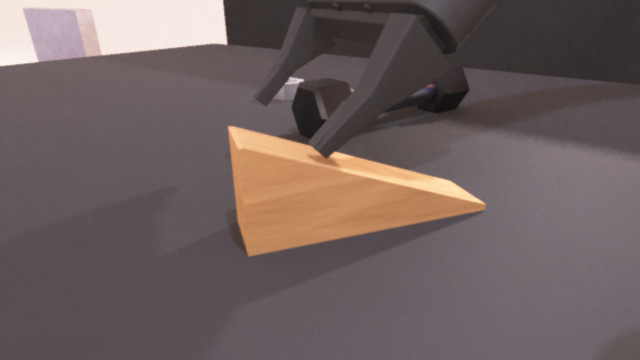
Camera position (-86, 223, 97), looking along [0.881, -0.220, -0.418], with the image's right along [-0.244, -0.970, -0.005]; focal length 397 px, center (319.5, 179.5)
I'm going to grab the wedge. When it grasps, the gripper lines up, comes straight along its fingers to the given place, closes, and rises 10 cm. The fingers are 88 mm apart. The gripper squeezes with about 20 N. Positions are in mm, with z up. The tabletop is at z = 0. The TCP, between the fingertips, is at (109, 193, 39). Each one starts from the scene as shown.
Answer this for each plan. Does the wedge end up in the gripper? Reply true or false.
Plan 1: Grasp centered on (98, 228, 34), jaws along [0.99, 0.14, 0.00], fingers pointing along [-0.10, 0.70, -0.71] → false
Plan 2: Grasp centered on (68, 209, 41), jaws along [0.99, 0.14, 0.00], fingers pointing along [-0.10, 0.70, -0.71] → true
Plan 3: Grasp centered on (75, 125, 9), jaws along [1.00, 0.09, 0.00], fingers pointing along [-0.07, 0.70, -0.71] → true
